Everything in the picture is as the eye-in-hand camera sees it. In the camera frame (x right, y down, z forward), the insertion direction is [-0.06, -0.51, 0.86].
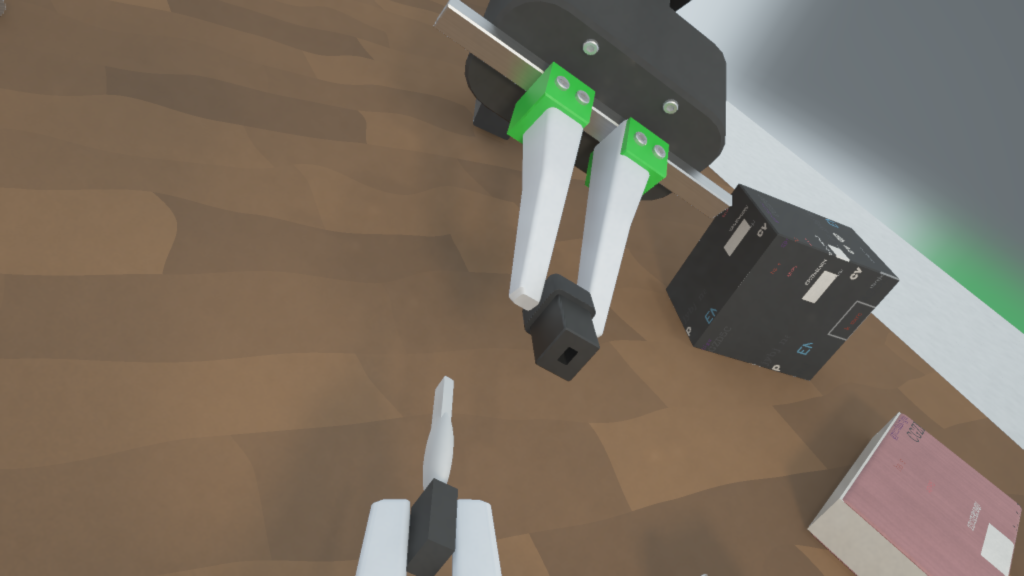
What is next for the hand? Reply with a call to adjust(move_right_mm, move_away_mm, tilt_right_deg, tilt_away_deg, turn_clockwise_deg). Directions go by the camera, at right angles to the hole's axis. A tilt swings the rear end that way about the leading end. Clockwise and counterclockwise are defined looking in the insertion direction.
adjust(29.7, 2.6, 1, 4, 2)
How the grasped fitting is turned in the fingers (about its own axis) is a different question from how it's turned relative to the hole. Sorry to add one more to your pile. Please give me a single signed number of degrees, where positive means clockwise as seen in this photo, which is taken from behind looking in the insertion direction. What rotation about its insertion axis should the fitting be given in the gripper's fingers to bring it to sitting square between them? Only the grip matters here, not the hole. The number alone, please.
-29
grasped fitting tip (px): [445, 380]
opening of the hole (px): [567, 356]
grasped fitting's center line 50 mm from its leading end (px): [430, 546]
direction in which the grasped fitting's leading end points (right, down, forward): [-0.03, -0.45, 0.89]
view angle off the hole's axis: 37°
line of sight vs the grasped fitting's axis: 34°
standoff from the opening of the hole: 8.3 mm
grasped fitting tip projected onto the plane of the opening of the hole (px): [445, 358]
